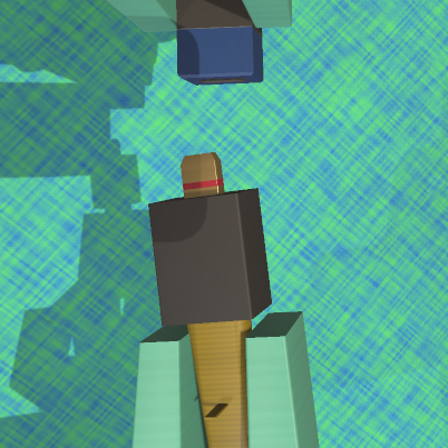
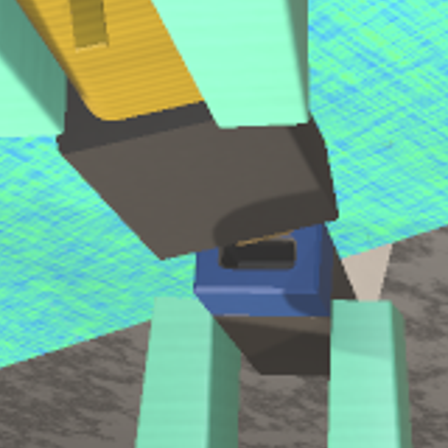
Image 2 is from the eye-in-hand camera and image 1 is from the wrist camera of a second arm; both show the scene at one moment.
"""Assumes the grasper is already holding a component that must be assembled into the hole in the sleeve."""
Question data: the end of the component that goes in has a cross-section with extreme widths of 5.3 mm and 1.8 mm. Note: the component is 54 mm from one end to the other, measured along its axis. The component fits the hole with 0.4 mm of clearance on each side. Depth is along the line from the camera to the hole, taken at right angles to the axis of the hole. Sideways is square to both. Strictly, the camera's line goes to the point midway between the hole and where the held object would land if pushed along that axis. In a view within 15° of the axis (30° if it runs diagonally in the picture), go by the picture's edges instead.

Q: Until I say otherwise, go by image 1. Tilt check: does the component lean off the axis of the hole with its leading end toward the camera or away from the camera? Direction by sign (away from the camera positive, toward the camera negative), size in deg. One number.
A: -1
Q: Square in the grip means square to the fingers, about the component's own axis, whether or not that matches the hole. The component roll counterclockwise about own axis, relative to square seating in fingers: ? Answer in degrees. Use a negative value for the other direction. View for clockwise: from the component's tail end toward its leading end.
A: 9
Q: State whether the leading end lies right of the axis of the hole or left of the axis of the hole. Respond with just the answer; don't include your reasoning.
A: left
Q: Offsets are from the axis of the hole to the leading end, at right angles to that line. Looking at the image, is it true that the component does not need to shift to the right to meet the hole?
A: No
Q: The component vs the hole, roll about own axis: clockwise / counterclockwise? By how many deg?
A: counterclockwise, 13 deg
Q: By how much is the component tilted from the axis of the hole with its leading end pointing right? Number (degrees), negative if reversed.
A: -5
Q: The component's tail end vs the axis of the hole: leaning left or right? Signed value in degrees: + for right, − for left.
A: 5
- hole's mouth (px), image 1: (222, 80)
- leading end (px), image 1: (199, 154)
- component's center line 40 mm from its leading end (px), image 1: (233, 441)
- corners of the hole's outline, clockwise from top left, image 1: (198, 79), (241, 78), (245, 81), (204, 82)
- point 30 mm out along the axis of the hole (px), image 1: (227, 288)
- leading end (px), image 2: (264, 231)
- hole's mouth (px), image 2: (257, 252)
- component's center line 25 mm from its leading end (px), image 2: (146, 59)
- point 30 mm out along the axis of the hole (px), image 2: (159, 88)
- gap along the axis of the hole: 11 mm
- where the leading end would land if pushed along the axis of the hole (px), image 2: (289, 276)
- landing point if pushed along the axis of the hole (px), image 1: (198, 78)
